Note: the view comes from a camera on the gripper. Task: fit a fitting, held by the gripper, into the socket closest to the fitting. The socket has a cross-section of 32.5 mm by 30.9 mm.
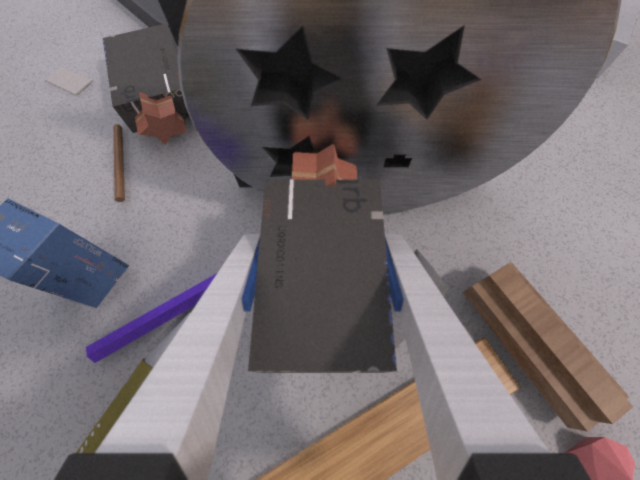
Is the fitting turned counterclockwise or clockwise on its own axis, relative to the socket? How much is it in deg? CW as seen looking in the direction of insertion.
clockwise, 0.2 deg
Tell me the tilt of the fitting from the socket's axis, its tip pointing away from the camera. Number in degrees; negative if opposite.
0.0
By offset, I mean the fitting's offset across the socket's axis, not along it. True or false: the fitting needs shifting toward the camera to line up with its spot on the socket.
False
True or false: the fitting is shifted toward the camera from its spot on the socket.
True
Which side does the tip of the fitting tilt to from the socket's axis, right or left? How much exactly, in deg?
0.0 deg
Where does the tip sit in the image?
(322, 164)
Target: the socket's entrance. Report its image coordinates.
(298, 162)
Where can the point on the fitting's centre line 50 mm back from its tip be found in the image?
(322, 271)
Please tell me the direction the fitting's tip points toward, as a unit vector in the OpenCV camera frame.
[0.00, -0.91, 0.41]
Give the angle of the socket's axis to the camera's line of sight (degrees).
52.3 deg
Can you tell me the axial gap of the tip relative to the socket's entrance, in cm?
0.25 cm
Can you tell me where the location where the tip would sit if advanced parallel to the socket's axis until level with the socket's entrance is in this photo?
(322, 160)
